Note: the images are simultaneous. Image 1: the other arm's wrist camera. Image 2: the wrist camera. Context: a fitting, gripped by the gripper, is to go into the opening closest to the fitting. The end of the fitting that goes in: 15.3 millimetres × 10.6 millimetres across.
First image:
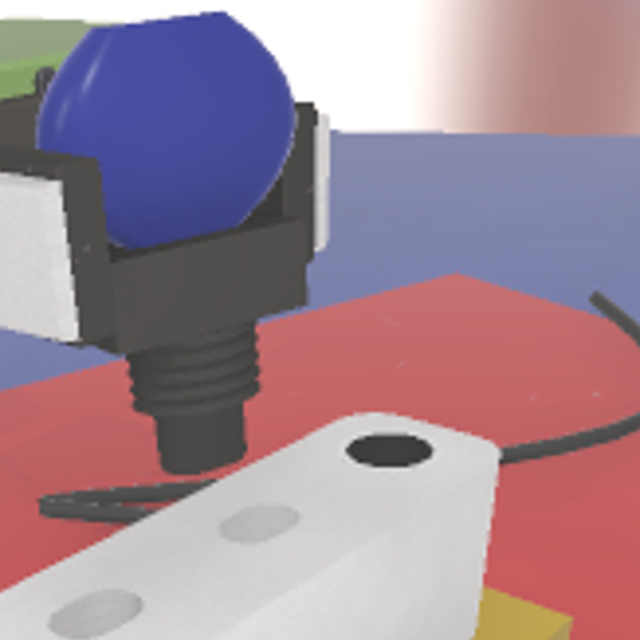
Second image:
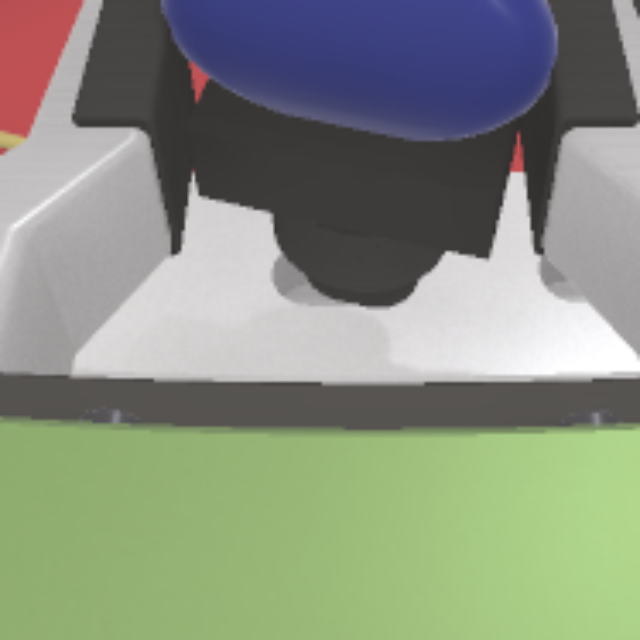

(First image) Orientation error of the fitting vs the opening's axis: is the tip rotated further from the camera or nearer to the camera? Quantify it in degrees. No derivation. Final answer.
3° nearer

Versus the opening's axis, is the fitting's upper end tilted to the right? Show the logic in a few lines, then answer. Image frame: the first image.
Tip at (203, 460)
50 mm back along its center line: (166, 96)
If it were straight, that would be at (184, 97)
The difference has a component of 18.3 px to the left
At about 7.35 px/mm, that's 18.3 / 7.35 = 2.5 mm
Its upper end leans asin(2.5 / 50) = 3° that way, so its tip points to the right
=> No

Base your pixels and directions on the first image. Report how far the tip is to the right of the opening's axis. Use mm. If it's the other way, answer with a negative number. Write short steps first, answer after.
Tip at (203, 460), opening at (258, 523)
Gap along the axis ≈ 10.8 mm
Pushed straight in, it lands at (207, 521)
Its miss has a component of 51.8 px to the left
Scale that way ≈ 5.78 px/mm
Offset = 51.8 / 5.78 = 9.0 mm
=> -9.0

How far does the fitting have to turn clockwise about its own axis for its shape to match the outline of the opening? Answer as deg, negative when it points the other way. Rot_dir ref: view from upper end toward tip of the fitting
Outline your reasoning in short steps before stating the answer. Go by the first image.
Across its tip, its midline runs from (167, 472) to (239, 449)
Matched to the opening, that would run from (173, 474) to (232, 446)
So it's rolled about 15° clockwise
=> -15

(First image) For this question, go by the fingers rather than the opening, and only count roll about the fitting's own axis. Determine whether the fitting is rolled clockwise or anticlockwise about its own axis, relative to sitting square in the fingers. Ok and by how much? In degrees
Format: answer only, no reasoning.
15° clockwise
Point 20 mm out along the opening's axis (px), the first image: (256, 405)
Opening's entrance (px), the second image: (327, 272)
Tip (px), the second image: (361, 271)
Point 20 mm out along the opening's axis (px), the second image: (322, 181)
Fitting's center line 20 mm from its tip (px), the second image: (359, 180)
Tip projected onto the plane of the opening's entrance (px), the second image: (362, 317)

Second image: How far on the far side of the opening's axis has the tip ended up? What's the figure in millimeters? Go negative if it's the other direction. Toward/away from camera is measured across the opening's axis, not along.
-7.8

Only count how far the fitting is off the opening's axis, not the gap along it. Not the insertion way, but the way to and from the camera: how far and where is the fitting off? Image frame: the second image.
7.8 mm too close to the camera

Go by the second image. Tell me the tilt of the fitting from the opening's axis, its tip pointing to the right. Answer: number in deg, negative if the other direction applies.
1

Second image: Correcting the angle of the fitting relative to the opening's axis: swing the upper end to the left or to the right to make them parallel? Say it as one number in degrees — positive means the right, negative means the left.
1

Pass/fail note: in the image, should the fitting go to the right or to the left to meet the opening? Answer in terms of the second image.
To the left
